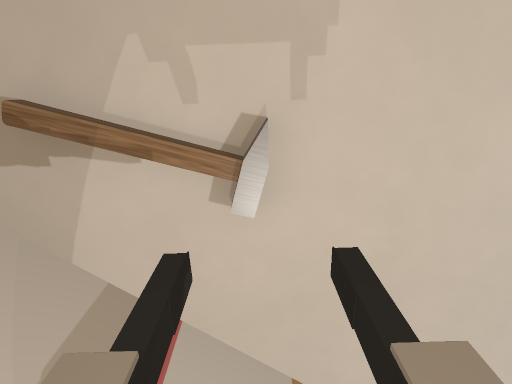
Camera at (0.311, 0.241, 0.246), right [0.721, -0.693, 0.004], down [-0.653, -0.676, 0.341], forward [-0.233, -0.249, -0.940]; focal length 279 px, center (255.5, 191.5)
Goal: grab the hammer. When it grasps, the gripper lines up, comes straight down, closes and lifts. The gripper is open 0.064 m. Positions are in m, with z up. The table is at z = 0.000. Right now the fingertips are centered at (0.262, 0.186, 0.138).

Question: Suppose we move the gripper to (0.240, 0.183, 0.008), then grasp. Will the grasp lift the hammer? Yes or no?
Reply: Yes

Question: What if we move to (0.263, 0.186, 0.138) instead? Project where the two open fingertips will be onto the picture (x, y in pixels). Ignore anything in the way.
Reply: (193, 263) and (334, 258)

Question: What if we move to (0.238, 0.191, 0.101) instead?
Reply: (171, 248) and (279, 244)

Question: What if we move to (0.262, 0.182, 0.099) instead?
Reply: (209, 231) and (318, 227)

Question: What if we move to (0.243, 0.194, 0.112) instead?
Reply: (167, 250) and (283, 246)
